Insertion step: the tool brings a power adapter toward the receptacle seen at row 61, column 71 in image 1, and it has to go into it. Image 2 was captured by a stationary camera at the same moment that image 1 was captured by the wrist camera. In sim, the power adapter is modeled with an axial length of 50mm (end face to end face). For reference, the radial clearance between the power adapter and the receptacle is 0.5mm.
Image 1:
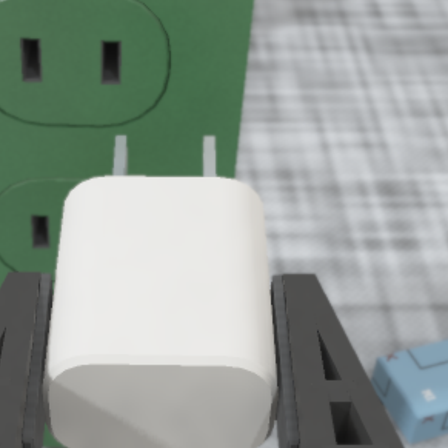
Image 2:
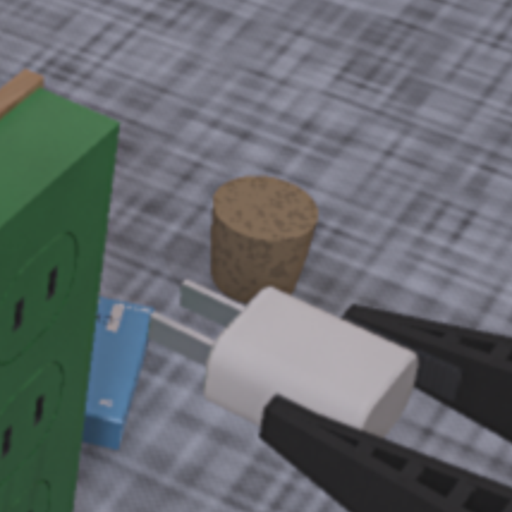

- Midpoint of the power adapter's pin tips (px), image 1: [165, 152]
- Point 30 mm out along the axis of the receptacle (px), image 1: [58, 178]
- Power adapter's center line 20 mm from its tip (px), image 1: [163, 241]
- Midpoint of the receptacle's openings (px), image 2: [35, 298]
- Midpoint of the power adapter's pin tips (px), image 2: [165, 307]
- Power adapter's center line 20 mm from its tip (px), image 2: [251, 348]
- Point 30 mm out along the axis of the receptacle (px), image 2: [161, 360]
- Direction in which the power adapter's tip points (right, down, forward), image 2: [-0.78, -0.36, 0.51]
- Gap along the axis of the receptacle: 0.022 m
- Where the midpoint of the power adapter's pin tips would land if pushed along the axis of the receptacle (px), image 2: [74, 264]
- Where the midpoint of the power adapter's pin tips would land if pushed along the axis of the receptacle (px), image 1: [165, 67]
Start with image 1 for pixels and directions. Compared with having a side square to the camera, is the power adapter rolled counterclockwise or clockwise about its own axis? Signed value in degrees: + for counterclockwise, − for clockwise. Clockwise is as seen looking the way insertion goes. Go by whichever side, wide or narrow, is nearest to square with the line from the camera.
0.6
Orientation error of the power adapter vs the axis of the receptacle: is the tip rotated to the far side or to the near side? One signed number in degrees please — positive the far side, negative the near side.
0.5
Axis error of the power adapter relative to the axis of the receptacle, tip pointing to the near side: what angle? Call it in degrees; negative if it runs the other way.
-0.5
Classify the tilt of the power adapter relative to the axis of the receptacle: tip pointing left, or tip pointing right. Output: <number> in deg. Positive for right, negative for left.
0.7
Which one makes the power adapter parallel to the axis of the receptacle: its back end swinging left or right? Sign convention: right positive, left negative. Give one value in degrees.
0.7
